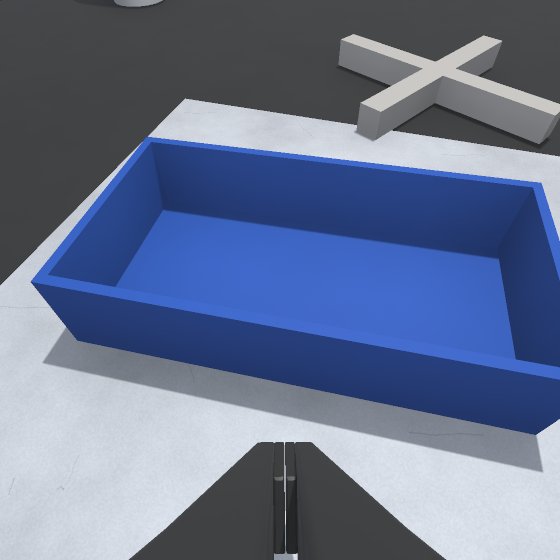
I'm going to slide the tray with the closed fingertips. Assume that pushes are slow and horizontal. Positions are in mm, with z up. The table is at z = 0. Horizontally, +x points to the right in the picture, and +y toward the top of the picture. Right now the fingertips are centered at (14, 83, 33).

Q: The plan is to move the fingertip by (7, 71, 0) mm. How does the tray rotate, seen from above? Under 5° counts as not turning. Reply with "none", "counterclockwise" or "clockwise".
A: none

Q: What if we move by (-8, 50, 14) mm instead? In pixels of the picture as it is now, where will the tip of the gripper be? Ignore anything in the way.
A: (258, 287)

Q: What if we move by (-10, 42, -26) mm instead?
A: (258, 368)
